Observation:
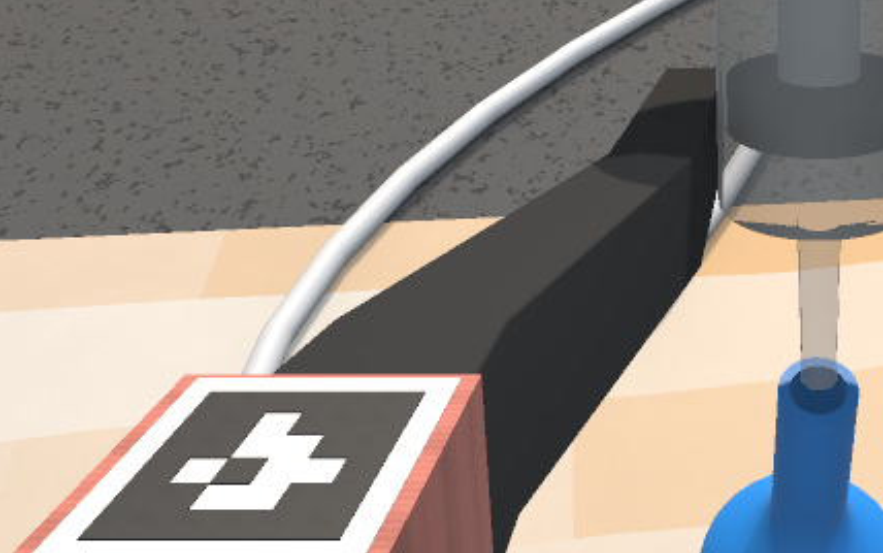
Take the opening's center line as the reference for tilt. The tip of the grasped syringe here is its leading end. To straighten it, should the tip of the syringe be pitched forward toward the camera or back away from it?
The tip should be pitched back away from the camera.

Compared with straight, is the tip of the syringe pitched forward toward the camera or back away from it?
The tip is pitched forward toward the camera.

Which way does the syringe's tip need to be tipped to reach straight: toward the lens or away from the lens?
Away from the lens, by 18°.

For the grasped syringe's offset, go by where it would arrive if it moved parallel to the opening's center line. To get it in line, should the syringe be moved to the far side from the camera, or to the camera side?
To the camera side, 0.7 mm.

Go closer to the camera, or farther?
Closer.

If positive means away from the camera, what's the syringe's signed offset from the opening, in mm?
+0.7 mm

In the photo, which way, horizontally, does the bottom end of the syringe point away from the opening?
Right
